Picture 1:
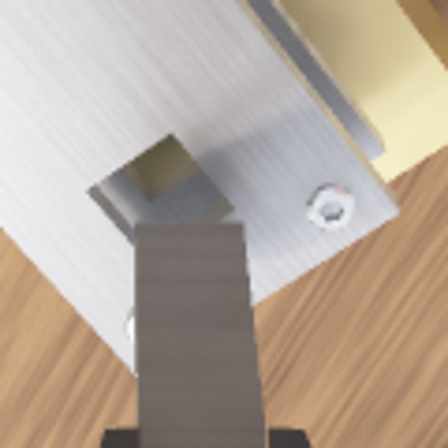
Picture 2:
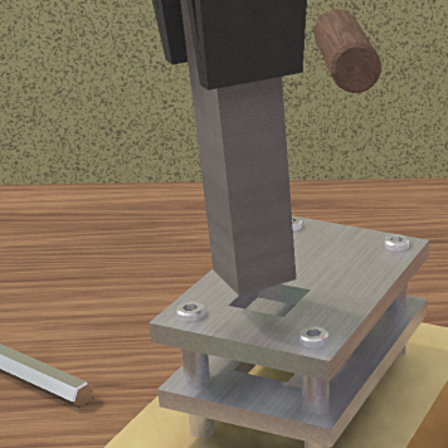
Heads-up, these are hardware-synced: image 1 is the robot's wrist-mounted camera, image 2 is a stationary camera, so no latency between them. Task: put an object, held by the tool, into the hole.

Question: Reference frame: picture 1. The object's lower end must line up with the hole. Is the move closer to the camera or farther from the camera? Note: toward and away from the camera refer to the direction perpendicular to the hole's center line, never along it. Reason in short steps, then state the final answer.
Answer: Picture 1: tip at [187, 267], hole at [160, 200]
Picture 2: tip at [254, 274], hole at [269, 297]
Let g be the gap along the axis, d the offset away from picture 1's camera, and s the offset to the right in picture 1
s ≈ 2.8 mm
In picture 1 it looks 7.2 mm out along the axis: 0.47 g + 0.88 d - 0.01 s = 7.2
In picture 2 it looks 4.3 mm out along the axis: 0.88 g - 0.21 d - 0.42 s = 4.3
Solving: g = 7.3 mm, d = 4.3 mm
=> Closer
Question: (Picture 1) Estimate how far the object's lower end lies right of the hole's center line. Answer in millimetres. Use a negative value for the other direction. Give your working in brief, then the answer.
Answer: Tip at [187, 267], hole at [160, 200]
Gap along the axis ≈ 7.3 mm
Pushed straight in, it lands at [186, 234]
Its miss has a component of 25.1 px right
Scale that way ≈ 9.09 px/mm
Offset = 25.1 / 9.09 = 2.8 mm
=> 2.8
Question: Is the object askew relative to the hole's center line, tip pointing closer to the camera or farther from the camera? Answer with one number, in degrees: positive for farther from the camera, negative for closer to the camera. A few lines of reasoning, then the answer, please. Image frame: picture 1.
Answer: If it were straight, the object would be seen about 30° from end-on
It's seen about 32° from end-on
Its back end leans 32 - 30 = 2° farther from the camera, so its tip points closer to the camera
=> -2
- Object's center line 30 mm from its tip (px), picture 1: [198, 436]
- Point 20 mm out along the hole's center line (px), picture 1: [162, 294]
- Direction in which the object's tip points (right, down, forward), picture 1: [0.00, -0.58, 0.81]
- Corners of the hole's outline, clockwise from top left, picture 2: [228, 305], [256, 279], [310, 289], [284, 317]
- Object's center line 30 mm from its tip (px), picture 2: [239, 120]
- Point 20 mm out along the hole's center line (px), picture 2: [264, 201]
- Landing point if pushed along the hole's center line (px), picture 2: [256, 309]
